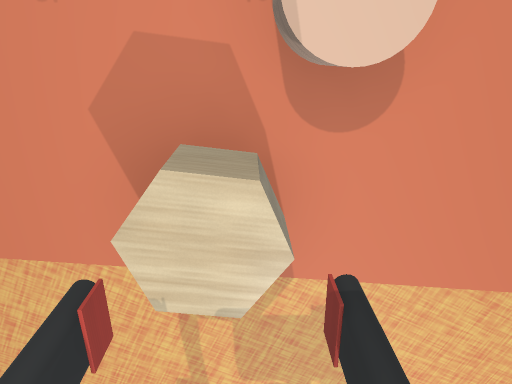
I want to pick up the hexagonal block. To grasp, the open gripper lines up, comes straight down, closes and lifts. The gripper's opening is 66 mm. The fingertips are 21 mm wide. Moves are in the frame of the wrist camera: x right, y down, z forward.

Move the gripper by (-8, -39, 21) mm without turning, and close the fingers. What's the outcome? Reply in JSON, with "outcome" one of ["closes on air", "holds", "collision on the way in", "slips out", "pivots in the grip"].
{"outcome": "closes on air"}

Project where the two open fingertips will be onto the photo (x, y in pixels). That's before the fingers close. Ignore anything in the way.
(109, 180) and (291, 178)
